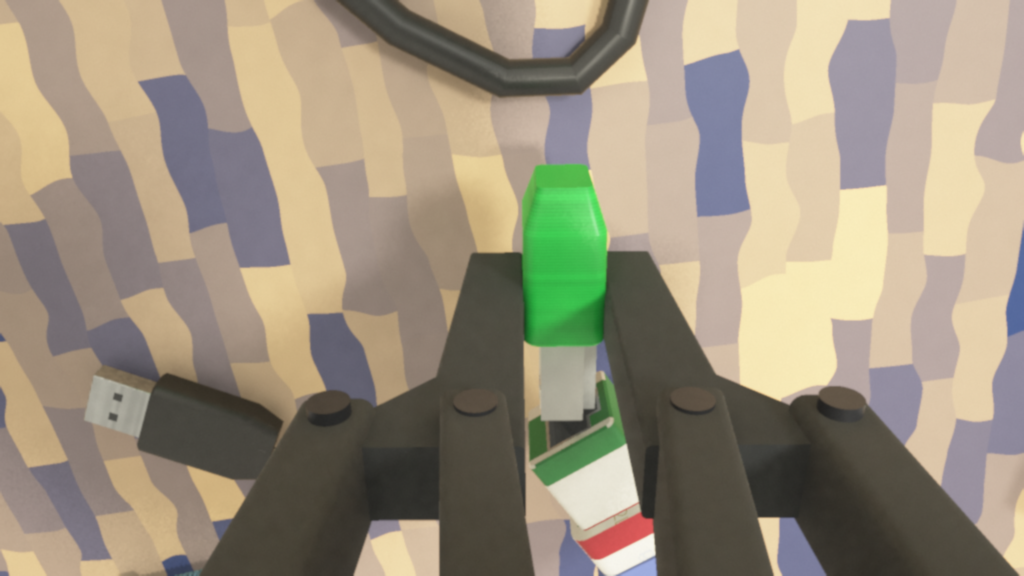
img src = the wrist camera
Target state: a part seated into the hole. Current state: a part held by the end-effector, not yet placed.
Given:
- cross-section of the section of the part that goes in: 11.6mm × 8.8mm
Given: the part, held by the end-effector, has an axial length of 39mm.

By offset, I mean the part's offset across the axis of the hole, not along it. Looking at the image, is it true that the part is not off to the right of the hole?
No
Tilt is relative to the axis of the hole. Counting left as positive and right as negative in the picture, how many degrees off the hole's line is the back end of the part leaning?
-32.4°
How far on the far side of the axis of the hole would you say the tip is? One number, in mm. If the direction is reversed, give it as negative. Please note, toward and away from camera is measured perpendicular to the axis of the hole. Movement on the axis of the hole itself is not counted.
-0.2
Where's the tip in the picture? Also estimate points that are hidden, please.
(559, 401)
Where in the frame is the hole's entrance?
(566, 416)
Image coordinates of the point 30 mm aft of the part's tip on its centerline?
(562, 231)
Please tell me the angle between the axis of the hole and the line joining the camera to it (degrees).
59.7°
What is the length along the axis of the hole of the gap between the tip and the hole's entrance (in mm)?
3.1 mm
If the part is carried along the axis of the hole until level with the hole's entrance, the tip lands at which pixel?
(570, 414)
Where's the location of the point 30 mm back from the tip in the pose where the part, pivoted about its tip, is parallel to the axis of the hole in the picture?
(452, 265)
